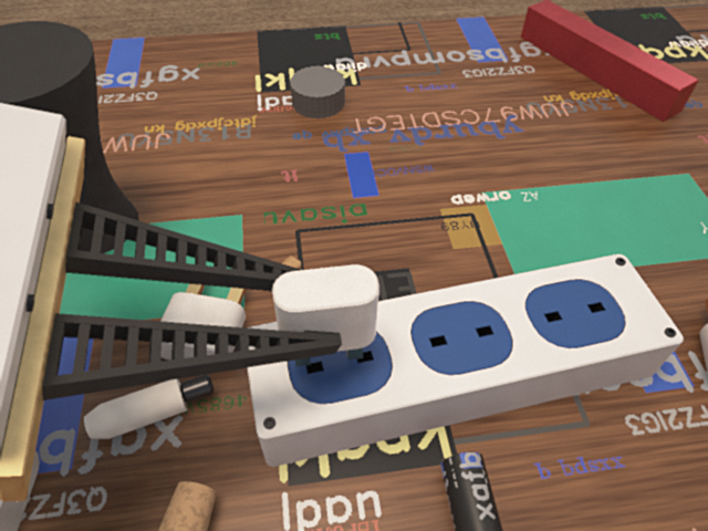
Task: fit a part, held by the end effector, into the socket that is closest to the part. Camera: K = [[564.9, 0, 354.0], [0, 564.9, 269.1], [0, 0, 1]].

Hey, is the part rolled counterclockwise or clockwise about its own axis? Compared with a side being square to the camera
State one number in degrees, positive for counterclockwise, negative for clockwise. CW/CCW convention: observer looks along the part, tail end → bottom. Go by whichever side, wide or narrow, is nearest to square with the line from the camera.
5

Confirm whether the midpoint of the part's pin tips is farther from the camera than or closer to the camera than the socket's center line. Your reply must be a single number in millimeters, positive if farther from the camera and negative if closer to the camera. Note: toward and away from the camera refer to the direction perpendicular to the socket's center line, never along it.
-0.5

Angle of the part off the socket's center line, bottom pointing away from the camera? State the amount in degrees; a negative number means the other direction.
-3

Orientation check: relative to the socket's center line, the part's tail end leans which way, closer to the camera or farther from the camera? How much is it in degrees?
farther, 3°

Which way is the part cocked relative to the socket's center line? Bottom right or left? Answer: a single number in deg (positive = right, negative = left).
0

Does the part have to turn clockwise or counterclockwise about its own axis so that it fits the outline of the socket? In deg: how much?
counterclockwise, 5°

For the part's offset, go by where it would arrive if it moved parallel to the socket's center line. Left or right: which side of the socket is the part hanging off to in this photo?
left

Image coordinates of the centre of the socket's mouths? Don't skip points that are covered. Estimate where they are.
[339, 362]

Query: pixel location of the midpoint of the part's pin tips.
[328, 359]

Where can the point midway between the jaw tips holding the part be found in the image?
[333, 314]

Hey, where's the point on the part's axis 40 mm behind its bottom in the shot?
[326, 300]

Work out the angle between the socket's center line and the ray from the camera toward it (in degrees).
29°

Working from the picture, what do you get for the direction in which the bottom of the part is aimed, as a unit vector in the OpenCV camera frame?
[-0.01, 0.66, 0.75]

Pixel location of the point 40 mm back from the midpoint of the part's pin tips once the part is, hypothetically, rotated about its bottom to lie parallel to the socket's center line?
[326, 304]

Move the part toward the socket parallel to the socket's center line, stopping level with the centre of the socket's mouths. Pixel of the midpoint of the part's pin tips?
[329, 363]
